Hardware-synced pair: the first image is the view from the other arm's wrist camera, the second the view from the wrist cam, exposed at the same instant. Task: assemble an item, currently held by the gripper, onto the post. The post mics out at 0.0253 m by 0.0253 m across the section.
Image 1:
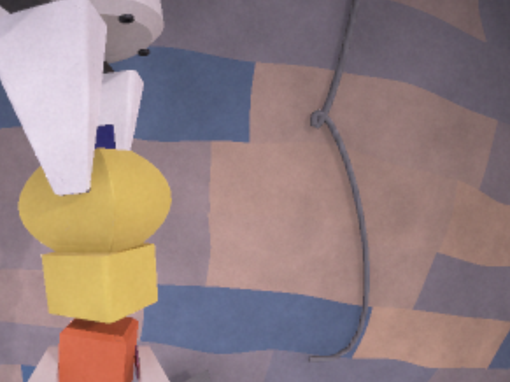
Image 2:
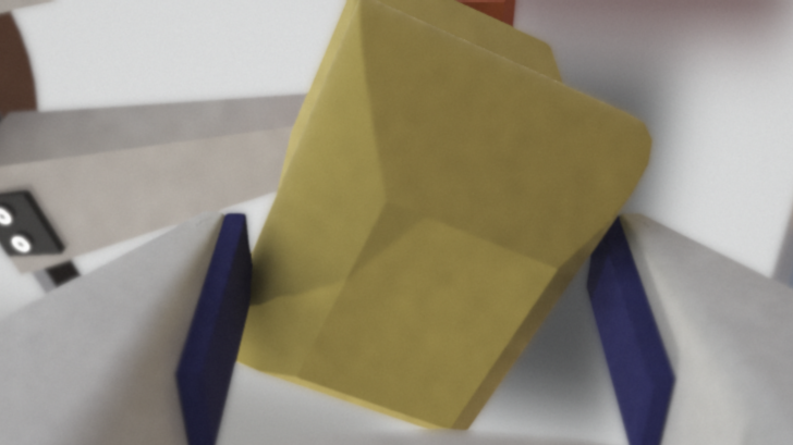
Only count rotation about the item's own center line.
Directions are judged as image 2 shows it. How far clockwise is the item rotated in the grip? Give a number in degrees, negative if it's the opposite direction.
24
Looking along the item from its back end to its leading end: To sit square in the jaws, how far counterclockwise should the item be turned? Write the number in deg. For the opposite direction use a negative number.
24
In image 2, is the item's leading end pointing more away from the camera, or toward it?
Away
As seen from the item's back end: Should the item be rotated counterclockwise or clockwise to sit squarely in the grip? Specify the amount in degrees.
Counterclockwise, 24 degrees
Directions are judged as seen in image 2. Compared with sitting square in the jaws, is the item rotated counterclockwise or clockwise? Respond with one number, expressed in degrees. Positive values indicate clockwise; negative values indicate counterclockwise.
24
